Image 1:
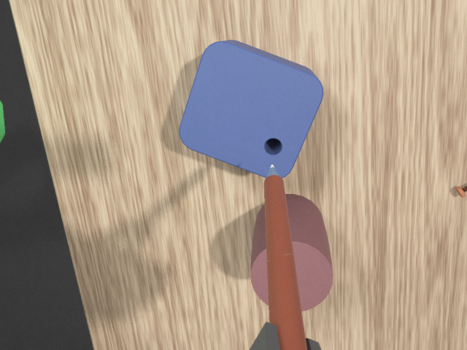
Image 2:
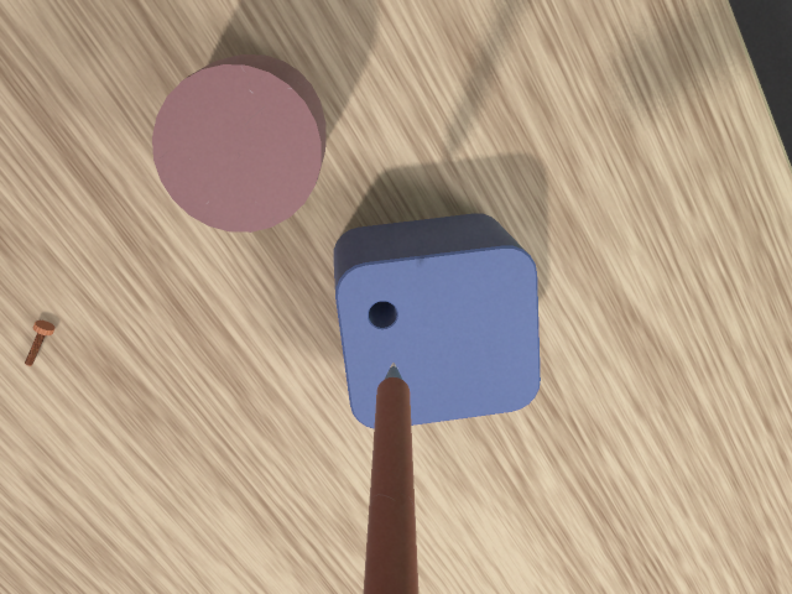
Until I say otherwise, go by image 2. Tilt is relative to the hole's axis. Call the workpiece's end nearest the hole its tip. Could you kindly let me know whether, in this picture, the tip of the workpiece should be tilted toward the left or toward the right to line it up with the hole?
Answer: The tip should be tilted toward the left.
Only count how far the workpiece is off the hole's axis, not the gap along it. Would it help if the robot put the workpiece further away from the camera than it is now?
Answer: No
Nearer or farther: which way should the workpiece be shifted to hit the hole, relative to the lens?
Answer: Nearer
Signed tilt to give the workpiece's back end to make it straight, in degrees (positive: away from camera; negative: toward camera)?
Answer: +4.9°
